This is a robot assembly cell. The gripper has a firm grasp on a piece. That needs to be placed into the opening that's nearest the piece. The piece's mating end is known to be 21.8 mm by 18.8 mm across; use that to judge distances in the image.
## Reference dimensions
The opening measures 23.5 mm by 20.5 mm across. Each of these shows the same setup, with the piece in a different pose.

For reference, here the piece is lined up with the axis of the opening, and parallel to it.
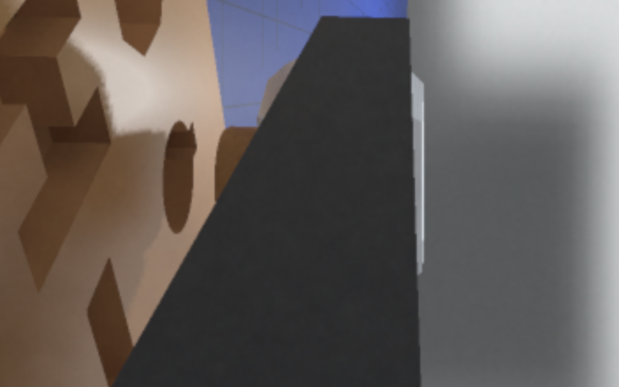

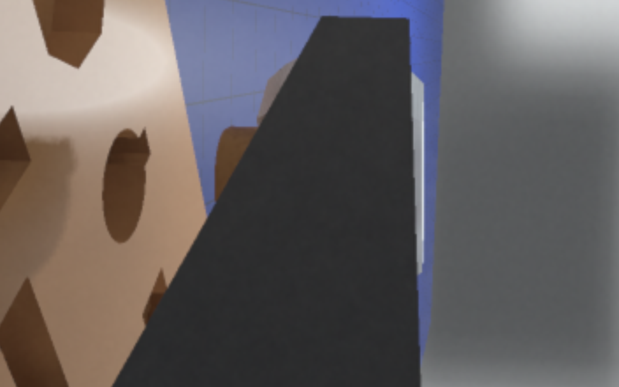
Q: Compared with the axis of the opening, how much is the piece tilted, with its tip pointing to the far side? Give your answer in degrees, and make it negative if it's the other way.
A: -2.4
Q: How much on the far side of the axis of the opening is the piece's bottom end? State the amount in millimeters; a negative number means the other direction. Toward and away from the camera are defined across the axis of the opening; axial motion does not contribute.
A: 2.1

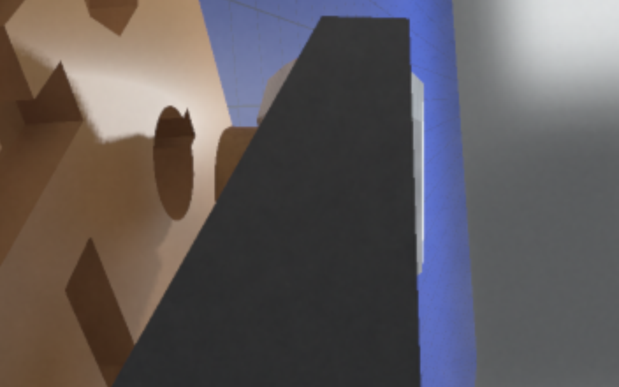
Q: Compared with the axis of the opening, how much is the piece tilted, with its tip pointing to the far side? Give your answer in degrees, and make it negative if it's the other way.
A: -3.8
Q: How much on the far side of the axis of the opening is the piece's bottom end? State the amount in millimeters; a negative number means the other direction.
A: 3.6

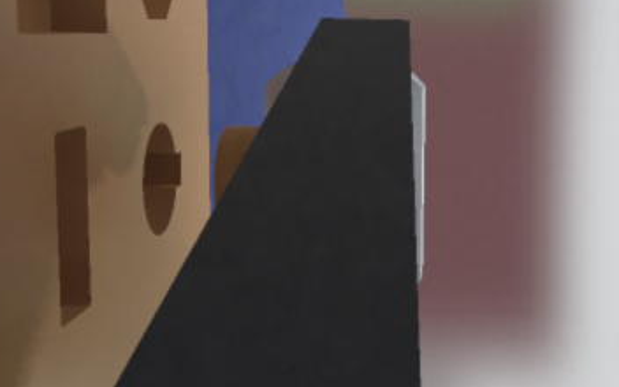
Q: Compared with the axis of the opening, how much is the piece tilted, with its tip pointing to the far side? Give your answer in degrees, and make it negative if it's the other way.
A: 0.0
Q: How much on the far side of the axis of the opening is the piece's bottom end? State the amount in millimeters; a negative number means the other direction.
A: 0.4
